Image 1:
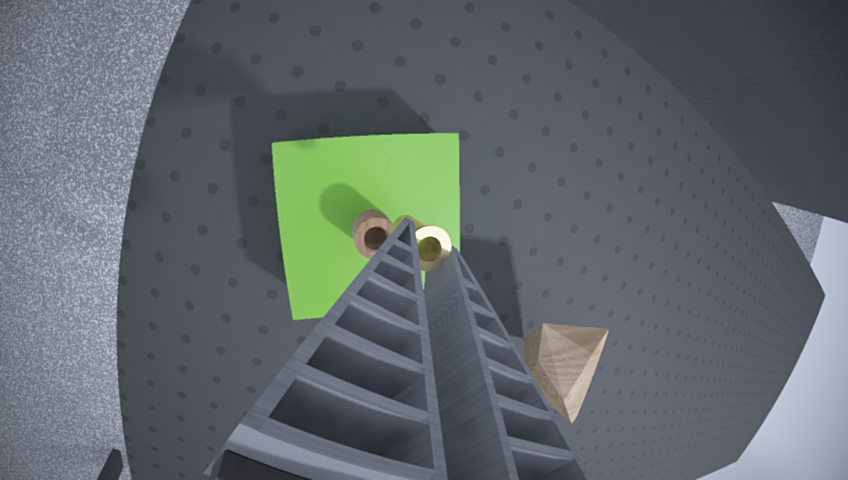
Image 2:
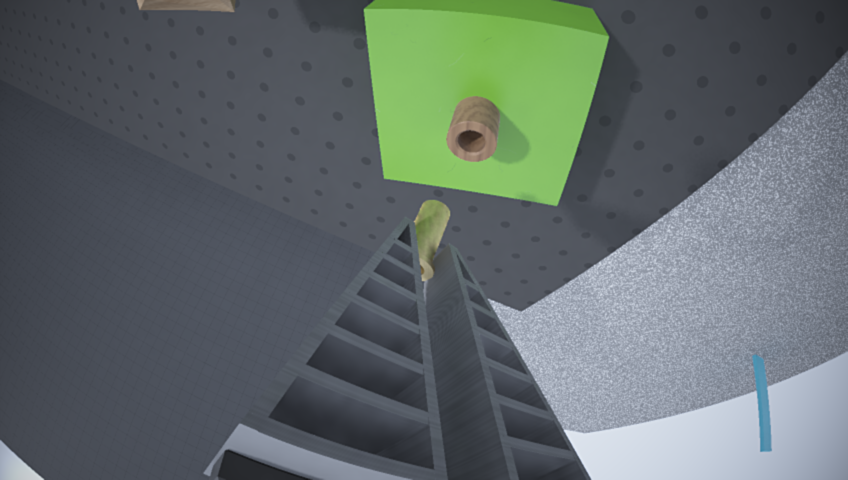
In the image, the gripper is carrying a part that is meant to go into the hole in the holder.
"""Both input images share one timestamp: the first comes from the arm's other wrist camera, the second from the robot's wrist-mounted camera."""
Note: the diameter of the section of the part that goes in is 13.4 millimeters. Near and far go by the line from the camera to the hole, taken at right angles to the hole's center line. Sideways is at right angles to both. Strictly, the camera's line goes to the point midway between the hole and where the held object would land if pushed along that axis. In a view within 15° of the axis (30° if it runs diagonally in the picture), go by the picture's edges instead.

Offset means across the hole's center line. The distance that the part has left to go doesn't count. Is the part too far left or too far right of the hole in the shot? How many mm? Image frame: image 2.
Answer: Left, 8.3 mm
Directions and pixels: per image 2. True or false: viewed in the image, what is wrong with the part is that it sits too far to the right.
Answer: False
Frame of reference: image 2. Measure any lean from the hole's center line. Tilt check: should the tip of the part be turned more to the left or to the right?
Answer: left
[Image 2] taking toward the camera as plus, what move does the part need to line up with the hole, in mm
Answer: +14.7 mm
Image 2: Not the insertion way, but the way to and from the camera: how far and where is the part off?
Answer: 14.7 mm too far from the camera
